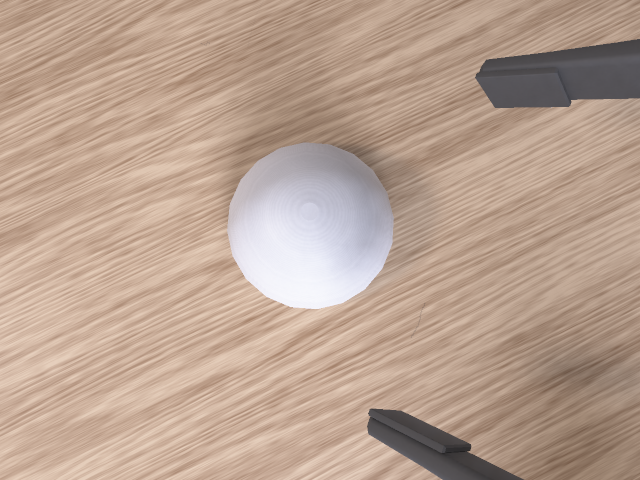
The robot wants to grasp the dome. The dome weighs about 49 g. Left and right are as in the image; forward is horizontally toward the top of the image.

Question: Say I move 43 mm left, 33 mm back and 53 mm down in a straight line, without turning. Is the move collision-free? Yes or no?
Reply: No
